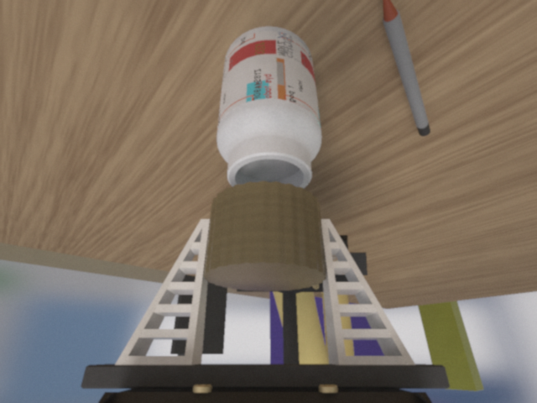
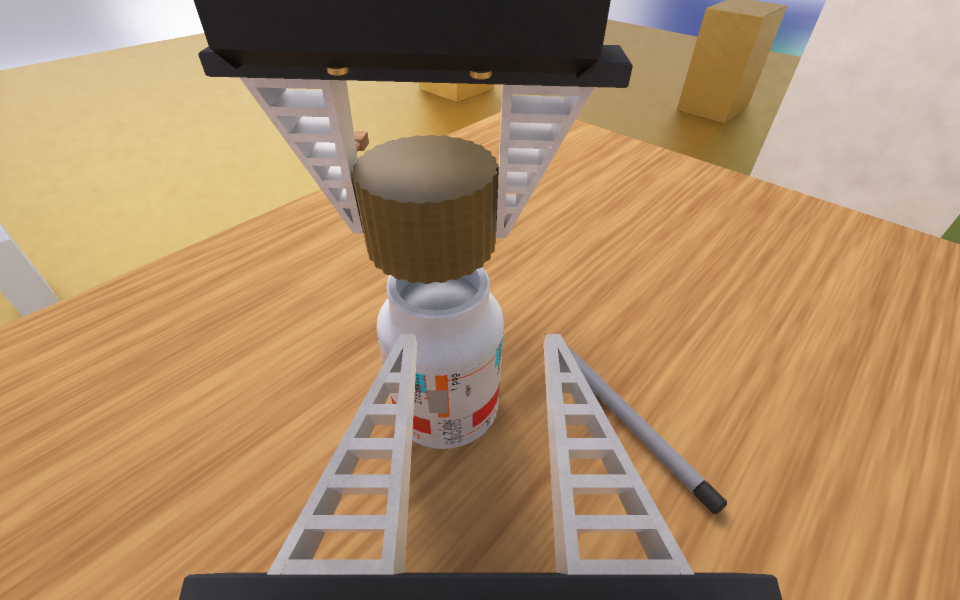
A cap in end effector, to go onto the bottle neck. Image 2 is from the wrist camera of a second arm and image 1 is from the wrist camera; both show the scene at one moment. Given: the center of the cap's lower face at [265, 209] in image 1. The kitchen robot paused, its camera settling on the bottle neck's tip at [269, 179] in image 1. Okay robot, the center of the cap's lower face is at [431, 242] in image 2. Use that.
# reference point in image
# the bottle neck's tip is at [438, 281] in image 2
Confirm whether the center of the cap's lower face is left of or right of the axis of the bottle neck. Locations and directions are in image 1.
left
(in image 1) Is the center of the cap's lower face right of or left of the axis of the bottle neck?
left
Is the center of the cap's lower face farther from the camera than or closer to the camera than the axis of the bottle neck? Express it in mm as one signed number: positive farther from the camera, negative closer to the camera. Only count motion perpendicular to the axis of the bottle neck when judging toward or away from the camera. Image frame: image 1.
-2.2
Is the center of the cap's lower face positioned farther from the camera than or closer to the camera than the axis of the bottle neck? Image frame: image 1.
closer
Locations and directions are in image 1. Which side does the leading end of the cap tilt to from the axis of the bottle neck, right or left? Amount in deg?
right, 0.6°
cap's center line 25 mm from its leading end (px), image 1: [265, 268]
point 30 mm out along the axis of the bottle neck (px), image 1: [269, 242]
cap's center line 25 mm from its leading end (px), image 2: [426, 177]
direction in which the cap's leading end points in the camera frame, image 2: [0.00, 0.74, 0.68]
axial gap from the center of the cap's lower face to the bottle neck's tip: 16.1 mm
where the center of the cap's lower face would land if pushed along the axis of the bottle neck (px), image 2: [434, 277]
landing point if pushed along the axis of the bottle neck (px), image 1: [265, 177]
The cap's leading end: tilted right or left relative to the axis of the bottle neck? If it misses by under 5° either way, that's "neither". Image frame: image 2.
neither
